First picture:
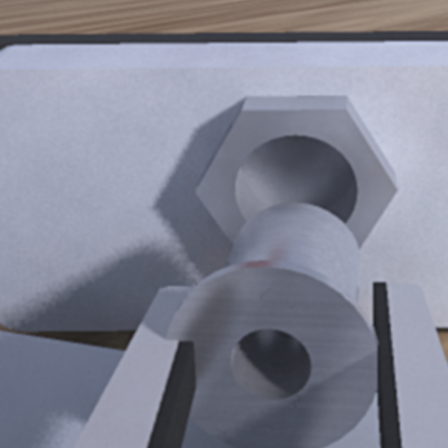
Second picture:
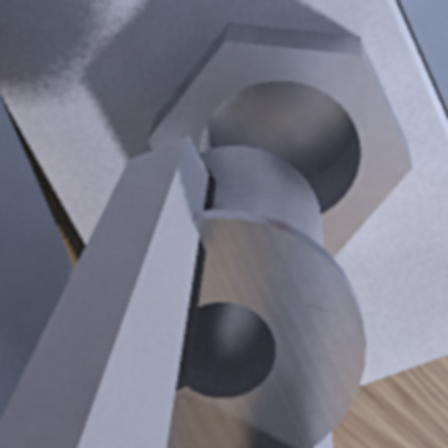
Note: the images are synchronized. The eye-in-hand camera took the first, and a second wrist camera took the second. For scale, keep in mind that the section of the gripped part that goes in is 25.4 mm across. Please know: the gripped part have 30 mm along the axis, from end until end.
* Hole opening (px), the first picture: (296, 191)
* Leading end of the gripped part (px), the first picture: (296, 262)
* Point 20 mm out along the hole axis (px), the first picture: (290, 243)
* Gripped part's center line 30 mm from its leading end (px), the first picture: (271, 363)
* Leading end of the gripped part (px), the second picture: (235, 226)
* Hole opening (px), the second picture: (280, 153)
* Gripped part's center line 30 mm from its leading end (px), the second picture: (222, 349)
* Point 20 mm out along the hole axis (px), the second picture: (277, 224)
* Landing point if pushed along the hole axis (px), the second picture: (241, 173)
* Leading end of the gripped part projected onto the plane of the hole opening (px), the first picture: (300, 221)
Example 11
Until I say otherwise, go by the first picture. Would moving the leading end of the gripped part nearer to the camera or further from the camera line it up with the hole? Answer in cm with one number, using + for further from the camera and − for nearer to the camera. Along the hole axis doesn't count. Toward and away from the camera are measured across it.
-0.71
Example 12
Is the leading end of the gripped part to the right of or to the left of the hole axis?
Right
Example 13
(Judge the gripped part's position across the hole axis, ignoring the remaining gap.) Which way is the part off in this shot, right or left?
It's off to the right.
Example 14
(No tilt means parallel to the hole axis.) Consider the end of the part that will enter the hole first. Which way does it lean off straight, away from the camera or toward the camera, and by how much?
Away from the camera, 2°
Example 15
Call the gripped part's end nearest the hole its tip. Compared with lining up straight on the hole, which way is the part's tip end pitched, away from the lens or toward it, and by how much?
Away from the lens, 2°
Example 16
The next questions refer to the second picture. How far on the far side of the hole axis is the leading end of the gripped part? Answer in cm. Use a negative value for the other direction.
+0.40
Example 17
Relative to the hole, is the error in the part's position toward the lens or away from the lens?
Away from the lens
